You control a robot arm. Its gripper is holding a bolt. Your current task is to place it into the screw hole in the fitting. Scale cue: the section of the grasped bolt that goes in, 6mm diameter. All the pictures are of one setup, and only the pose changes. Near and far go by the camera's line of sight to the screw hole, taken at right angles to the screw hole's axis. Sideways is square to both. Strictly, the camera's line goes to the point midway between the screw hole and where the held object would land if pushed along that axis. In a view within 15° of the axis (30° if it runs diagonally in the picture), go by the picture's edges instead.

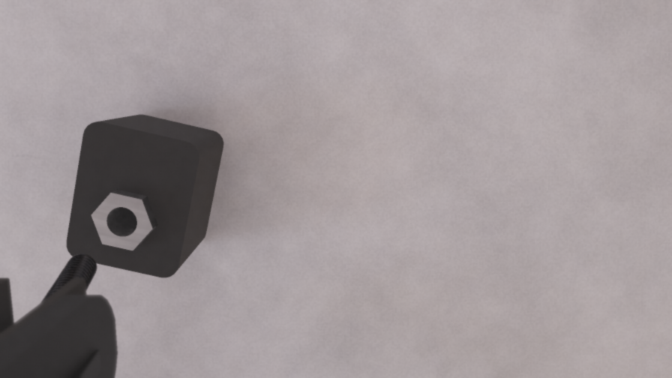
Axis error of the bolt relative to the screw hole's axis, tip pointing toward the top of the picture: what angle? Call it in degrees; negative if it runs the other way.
6
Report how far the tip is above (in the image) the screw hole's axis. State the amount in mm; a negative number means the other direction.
-3.5
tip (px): [82, 266]
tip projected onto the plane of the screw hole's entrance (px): [124, 235]

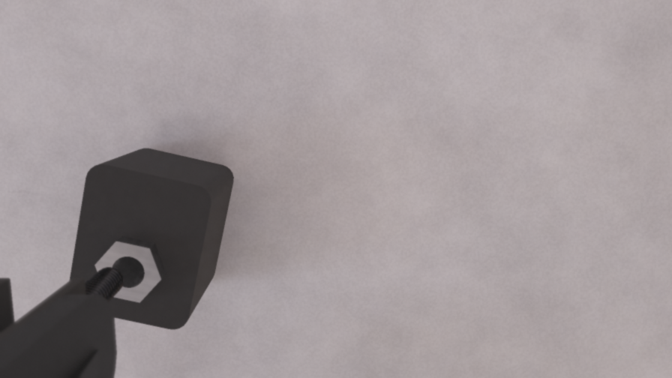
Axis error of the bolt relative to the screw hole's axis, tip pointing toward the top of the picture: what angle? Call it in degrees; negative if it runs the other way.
0
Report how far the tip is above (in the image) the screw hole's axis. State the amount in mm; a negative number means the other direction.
2.2
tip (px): [109, 280]
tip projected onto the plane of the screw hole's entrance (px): [128, 262]

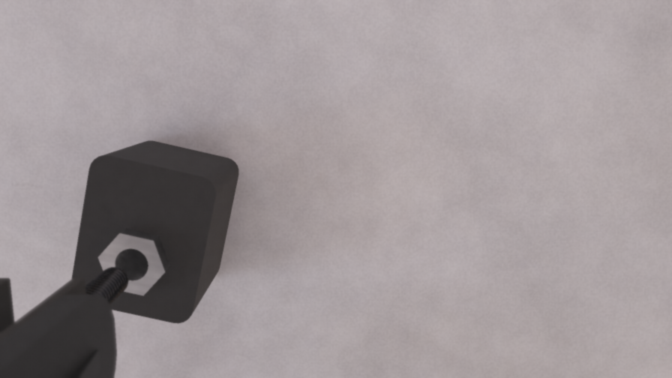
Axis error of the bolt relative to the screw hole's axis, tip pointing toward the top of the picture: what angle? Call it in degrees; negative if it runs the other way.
0
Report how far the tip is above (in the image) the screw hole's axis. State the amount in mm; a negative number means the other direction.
0.0
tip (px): [114, 279]
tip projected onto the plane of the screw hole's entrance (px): [131, 264]

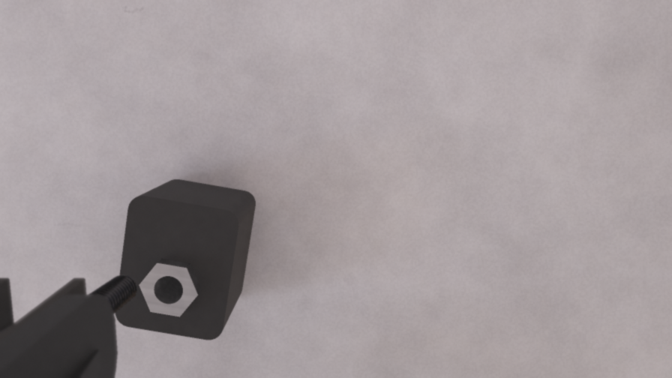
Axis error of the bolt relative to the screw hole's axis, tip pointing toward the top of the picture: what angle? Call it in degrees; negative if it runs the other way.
-2
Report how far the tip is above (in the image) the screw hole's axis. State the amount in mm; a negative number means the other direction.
9.7
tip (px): [123, 288]
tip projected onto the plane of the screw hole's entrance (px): [163, 253]

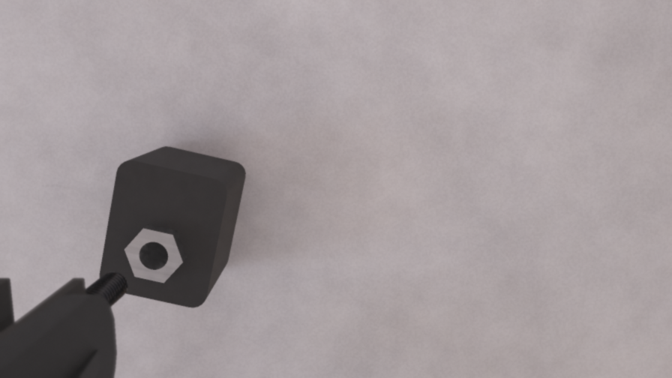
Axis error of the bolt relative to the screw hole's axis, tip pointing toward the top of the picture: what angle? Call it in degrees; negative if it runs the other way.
-2
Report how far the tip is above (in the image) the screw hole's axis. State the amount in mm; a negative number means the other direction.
2.7
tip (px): [114, 284]
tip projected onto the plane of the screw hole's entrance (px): [156, 245]

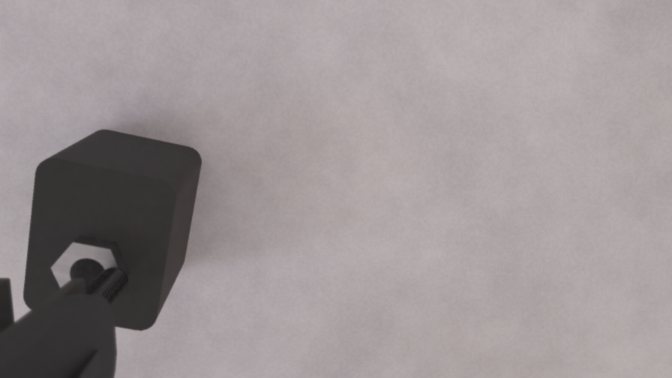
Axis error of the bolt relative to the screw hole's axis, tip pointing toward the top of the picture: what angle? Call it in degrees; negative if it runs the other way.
-6
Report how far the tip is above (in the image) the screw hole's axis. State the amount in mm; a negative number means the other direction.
-0.4
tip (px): [114, 279]
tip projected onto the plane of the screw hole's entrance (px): [117, 275]

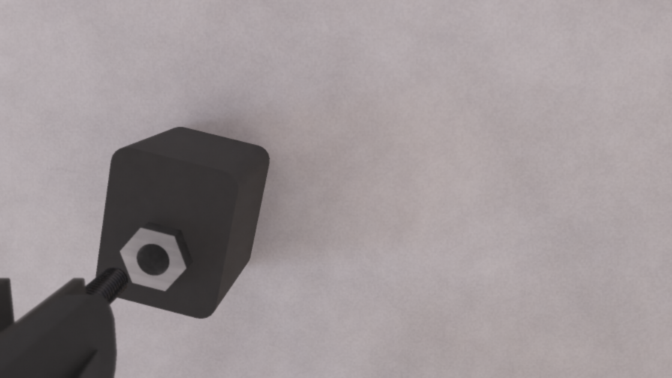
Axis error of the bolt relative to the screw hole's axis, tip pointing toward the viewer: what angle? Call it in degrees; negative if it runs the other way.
-7
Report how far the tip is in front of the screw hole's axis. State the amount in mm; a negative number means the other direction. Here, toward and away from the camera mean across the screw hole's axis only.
-4.6
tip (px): [114, 279]
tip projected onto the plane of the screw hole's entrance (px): [132, 265]

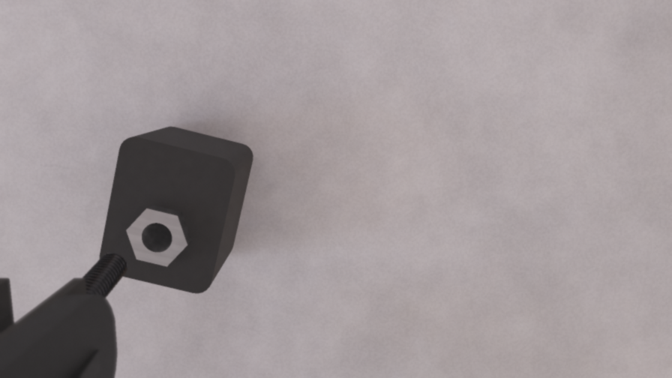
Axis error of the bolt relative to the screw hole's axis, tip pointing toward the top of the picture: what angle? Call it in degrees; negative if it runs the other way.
6
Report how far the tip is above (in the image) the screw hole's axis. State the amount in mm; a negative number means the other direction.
0.4
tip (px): [113, 265]
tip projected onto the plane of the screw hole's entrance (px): [148, 236]
